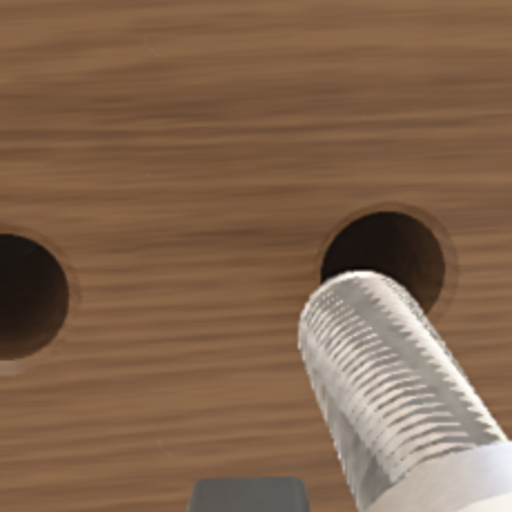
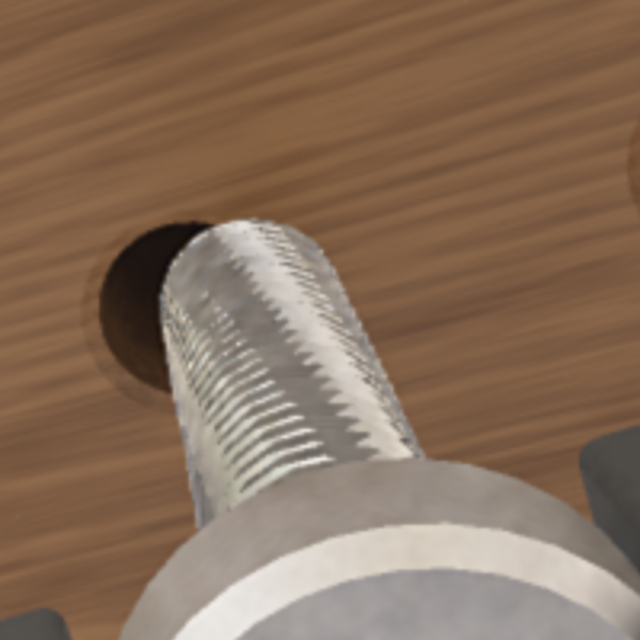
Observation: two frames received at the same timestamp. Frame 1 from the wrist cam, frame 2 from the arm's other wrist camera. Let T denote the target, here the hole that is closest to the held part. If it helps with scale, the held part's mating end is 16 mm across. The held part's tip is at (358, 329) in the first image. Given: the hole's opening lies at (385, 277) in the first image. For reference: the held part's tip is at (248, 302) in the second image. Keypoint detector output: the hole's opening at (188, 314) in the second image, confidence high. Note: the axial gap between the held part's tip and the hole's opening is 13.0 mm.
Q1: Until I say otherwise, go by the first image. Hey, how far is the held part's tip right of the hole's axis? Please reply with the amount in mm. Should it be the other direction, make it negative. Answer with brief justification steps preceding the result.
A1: Tip at (358, 329), hole at (385, 277)
Gap along the axis ≈ 13.0 mm
Pushed straight in, it lands at (335, 304)
Its miss has a component of 49.0 px left
Scale that way ≈ 7.25 px/mm
Offset = 49.0 / 7.25 = 6.8 mm
Answer: -6.8

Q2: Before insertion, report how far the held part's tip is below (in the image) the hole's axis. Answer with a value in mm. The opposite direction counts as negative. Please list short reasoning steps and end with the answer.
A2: Tip at (358, 329), hole at (385, 277)
Gap along the axis ≈ 13.0 mm
Pushed straight in, it lands at (335, 304)
Its miss has a component of 26.5 px down in the image
Scale that way ≈ 7.24 px/mm
Offset = 26.5 / 7.24 = 3.7 mm
Answer: 3.7

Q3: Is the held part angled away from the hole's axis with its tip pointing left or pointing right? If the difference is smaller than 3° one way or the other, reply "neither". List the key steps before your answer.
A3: Tip at (358, 329)
50 mm back along its center line: (427, 465)
If it were straight, that would be at (478, 459)
The difference has a component of 49.6 px left
At about 9.93 px/mm, that's 49.6 / 9.93 = 5.0 mm
Its back end leans asin(5.0 / 50) = 6° that way, so its tip points right
Answer: Right

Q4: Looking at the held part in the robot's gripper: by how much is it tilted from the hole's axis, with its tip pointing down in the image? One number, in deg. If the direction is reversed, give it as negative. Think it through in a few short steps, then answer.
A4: Tip at (358, 329)
50 mm back along its center line: (427, 465)
If it were straight, that would be at (478, 459)
The difference has a component of 4.2 px down in the image
At about 9.63 px/mm, that's 4.2 / 9.63 = 0.4 mm
Its back end leans asin(0.4 / 50) = 0° that way
Answer: 0
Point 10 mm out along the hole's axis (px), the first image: (405, 294)
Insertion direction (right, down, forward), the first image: [-0.12, -0.32, 0.94]
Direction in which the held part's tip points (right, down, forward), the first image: [-0.02, -0.33, 0.94]
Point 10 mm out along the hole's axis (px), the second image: (185, 347)
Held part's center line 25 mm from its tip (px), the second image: (275, 386)
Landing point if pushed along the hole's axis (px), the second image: (249, 261)
